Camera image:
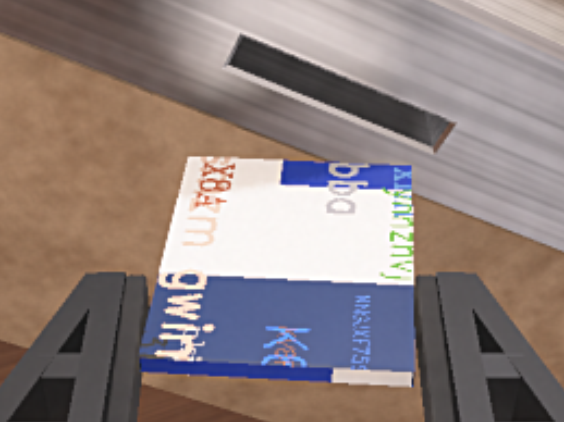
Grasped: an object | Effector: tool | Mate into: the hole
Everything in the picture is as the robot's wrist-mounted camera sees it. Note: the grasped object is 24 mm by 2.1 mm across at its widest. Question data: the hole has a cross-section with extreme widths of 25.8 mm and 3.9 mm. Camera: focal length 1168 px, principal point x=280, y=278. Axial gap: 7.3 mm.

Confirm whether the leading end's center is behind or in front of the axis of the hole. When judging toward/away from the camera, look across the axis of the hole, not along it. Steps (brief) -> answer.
Leading end at x=299, y=167, hole at x=341, y=96
Gap along the axis ≈ 7.3 mm
Pushed straight in, it lands at x=297, y=129
Its miss has a component of 28.9 px away from the viewer
Scale that way ≈ 7.49 px/mm
Offset = 28.9 / 7.49 = 3.9 mm
Answer: Behind
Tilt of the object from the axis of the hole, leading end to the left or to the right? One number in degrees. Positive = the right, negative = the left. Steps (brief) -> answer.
Leading end at x=299, y=167
30 mm back along its center line: x=277, y=356
If it were straight, that would be at x=310, y=369
The difference has a component of 31.1 px to the left
At about 11.27 px/mm, that's 31.1 / 11.27 = 2.8 mm
Its back end leans asin(2.8 / 30) = 5° that way, so its leading end points to the right
Answer: +5
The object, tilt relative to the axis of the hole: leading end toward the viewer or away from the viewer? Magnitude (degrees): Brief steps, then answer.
Leading end at x=299, y=167
30 mm back along its center line: x=277, y=356
If it were straight, that would be at x=310, y=369
The difference has a component of 13.6 px toward the viewer
At about 7.84 px/mm, that's 13.6 / 7.84 = 1.7 mm
Its back end leans asin(1.7 / 30) = 3° that way, so its leading end points away from the viewer
Answer: 3° away
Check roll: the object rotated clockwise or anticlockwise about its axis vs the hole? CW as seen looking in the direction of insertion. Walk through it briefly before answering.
Across its leading end, its midline runs from x=189, y=163 to x=410, y=172
Matched to the hole, that would run from x=198, y=122 to x=396, y=212
So it's rolled about 26° anticlockwise
Answer: Anticlockwise
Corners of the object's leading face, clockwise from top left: x=188, y=155, x=411, y=164, x=409, y=180, x=189, y=171
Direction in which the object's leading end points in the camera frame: [0.08, -0.63, 0.77]
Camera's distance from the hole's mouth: 13.1 cm
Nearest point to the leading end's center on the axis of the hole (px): x=345, y=134
